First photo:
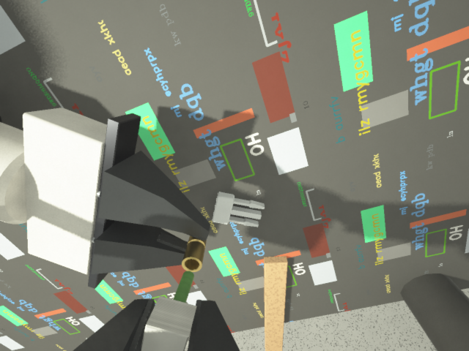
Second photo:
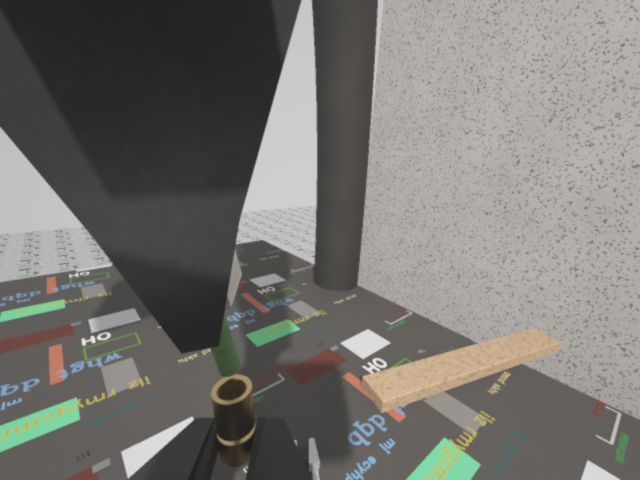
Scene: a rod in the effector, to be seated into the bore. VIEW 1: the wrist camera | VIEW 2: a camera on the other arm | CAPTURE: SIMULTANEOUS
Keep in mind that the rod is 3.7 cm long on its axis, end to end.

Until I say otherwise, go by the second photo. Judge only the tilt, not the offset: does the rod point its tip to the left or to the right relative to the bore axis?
right
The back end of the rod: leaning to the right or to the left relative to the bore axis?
left
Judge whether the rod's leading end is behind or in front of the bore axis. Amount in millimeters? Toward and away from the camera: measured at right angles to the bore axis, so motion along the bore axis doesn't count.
in front, 0.4 mm
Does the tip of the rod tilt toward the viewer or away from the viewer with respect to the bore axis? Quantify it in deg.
away, 2.3°
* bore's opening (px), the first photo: [191, 264]
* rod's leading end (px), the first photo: [188, 275]
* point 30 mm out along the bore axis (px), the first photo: [179, 319]
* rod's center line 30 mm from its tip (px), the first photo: [169, 328]
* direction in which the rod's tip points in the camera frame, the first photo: [0.05, -0.26, 0.96]
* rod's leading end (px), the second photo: [230, 368]
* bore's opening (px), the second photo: [231, 388]
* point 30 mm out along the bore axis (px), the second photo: [220, 292]
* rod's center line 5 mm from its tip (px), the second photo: [225, 354]
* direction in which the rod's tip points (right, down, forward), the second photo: [0.14, 0.91, 0.38]
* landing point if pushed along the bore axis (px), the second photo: [232, 389]
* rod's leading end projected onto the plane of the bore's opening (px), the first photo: [191, 265]
